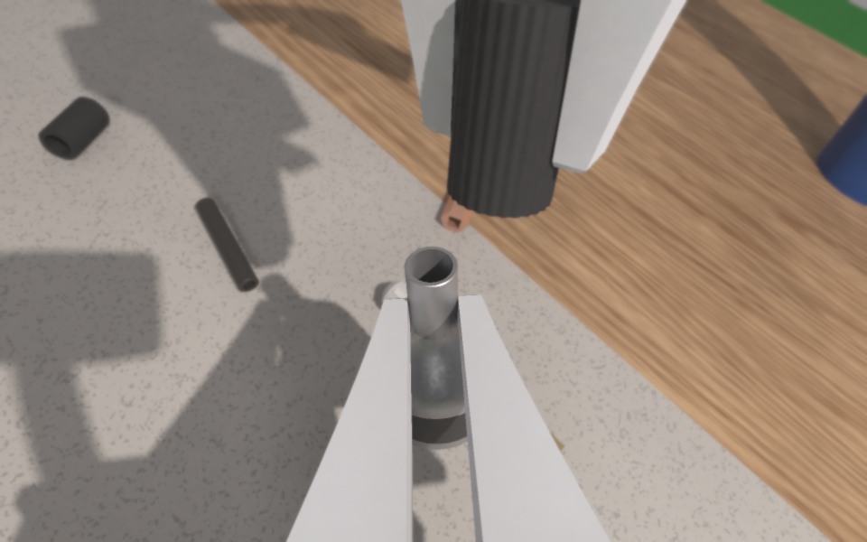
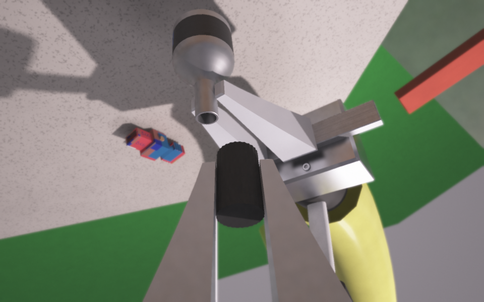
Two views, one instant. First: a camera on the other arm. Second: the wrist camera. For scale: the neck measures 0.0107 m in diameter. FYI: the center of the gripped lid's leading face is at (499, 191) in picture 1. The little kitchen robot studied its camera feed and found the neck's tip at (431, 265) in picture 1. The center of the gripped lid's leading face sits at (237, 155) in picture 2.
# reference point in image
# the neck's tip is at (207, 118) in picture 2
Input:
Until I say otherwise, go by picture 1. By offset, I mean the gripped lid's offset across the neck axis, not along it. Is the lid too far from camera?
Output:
No
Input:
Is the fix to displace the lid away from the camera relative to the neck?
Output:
Yes
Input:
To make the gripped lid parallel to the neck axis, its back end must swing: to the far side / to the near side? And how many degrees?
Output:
near side, 14°
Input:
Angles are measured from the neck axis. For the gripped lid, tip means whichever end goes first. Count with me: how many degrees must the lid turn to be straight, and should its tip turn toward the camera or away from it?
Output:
14 degrees, away from the camera.
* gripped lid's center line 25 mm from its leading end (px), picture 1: (524, 22)
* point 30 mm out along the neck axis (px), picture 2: (210, 179)
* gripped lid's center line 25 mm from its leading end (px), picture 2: (239, 208)
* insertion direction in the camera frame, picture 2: [-0.10, -0.88, 0.47]
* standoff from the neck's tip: 21.9 mm
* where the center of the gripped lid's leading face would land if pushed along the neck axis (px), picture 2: (232, 112)
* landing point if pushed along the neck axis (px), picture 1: (491, 278)
